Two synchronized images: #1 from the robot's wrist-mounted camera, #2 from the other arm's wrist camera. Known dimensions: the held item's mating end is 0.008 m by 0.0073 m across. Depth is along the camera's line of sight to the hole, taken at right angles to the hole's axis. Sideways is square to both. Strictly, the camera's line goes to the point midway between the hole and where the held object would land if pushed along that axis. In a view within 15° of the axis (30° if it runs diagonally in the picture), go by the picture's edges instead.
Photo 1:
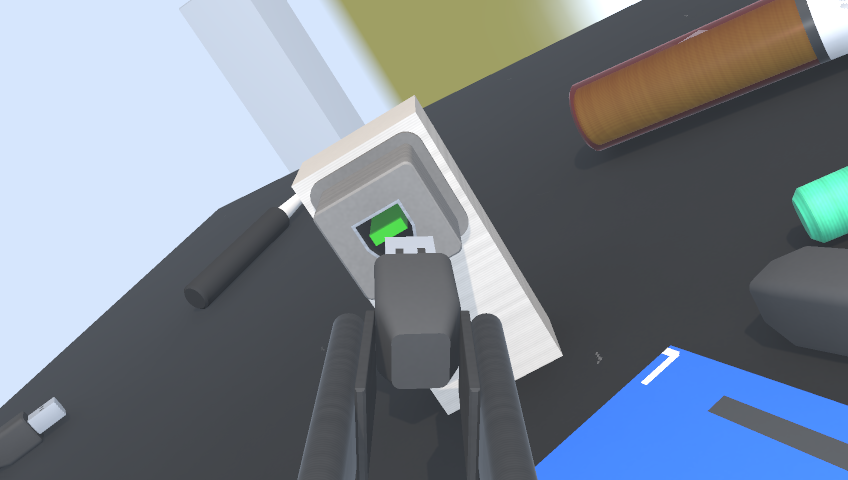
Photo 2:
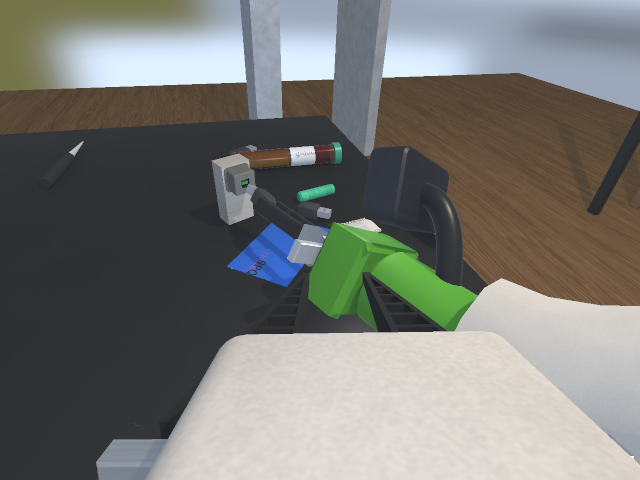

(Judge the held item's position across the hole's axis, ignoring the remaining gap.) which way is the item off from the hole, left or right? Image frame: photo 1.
right
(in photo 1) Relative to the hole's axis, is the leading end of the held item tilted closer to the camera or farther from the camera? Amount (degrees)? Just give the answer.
Closer, 4°
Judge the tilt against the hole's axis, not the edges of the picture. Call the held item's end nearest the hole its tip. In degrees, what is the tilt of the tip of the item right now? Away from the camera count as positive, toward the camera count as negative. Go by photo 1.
-4°
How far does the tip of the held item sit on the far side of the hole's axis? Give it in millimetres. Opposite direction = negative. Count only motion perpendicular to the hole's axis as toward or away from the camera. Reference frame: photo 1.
2.3
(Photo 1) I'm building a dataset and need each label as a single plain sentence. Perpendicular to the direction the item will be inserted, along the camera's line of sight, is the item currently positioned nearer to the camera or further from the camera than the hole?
It is positioned further from the camera.
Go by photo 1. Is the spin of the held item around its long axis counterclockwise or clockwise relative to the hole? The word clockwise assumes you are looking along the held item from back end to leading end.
Clockwise
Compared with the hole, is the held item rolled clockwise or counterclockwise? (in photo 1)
Clockwise
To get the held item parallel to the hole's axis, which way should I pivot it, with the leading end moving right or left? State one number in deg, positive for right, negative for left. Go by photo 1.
3
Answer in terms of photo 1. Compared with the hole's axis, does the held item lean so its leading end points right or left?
Left
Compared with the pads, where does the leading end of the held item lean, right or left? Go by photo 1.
Left
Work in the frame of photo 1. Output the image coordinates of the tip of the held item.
[408, 255]
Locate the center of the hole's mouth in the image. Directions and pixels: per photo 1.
[388, 233]
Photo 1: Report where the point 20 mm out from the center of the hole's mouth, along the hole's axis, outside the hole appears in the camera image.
[385, 279]
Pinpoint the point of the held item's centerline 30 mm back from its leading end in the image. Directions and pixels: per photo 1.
[419, 353]
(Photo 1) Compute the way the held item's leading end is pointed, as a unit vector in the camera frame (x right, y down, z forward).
[-0.06, -0.43, 0.90]
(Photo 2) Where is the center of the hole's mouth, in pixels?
[245, 183]
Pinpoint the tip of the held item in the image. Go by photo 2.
[250, 188]
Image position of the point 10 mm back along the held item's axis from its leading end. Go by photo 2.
[256, 194]
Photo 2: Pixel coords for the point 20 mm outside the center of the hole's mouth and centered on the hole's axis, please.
[258, 192]
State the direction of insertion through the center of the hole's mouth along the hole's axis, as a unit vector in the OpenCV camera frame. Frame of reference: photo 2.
[-0.65, -0.46, 0.60]
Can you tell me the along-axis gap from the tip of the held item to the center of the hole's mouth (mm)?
4.2 mm
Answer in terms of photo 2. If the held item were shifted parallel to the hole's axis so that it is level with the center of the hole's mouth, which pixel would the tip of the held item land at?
[247, 186]
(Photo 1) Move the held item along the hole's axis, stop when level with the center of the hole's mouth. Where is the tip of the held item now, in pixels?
[408, 246]
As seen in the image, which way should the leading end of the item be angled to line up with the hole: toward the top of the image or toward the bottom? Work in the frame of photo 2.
bottom
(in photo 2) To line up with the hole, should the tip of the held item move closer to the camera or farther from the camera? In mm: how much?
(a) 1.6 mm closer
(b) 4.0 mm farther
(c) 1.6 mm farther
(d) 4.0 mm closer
d
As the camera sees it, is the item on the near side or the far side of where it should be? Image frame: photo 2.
the far side
